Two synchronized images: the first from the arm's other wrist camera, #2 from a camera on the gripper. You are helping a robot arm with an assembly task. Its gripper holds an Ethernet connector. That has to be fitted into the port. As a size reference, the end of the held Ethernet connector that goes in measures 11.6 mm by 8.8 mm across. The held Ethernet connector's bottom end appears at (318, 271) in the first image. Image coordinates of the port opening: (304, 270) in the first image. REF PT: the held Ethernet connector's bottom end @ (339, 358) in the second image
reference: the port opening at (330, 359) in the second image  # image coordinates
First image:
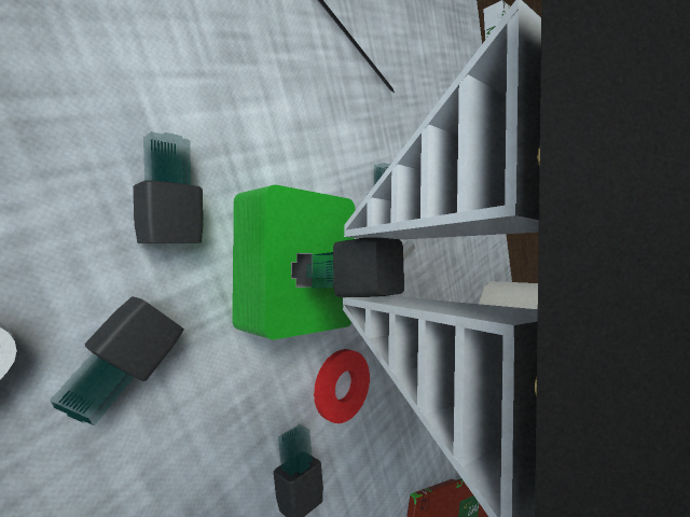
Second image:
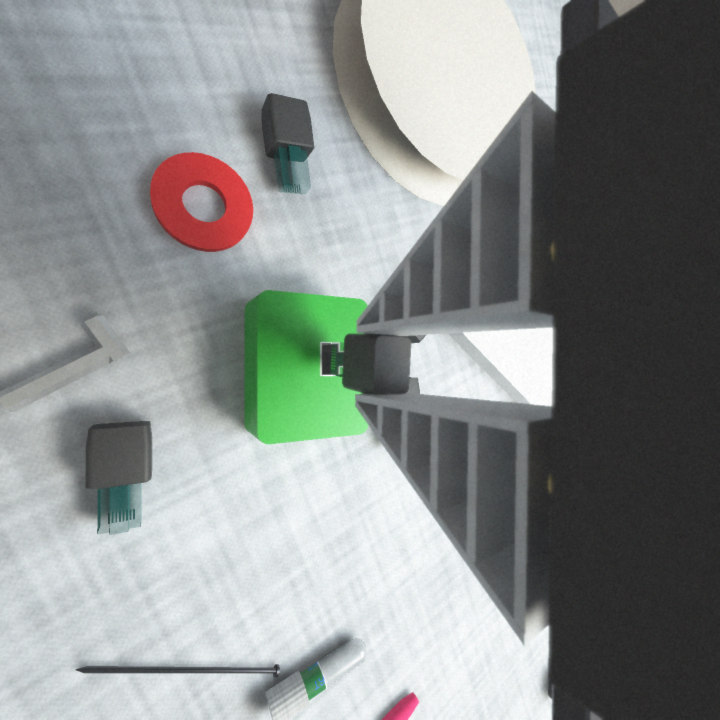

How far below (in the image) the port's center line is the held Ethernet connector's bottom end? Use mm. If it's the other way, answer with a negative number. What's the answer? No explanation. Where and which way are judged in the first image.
0.2

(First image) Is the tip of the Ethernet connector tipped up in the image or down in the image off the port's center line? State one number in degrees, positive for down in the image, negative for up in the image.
4.4

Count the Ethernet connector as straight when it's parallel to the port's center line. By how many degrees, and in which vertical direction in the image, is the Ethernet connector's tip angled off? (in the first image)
4.4° down

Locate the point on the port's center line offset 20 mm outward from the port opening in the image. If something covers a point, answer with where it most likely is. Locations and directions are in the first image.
(342, 272)

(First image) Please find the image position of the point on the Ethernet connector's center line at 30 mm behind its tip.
(382, 266)

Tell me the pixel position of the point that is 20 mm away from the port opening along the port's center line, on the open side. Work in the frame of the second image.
(354, 358)

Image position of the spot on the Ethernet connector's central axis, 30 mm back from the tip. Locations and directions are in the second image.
(386, 364)

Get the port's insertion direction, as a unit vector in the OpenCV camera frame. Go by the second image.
[-0.48, 0.01, 0.88]

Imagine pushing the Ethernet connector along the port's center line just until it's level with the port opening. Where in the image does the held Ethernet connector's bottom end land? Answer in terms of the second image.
(330, 358)

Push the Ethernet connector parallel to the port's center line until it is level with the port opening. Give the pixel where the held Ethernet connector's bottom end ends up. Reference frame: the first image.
(304, 270)
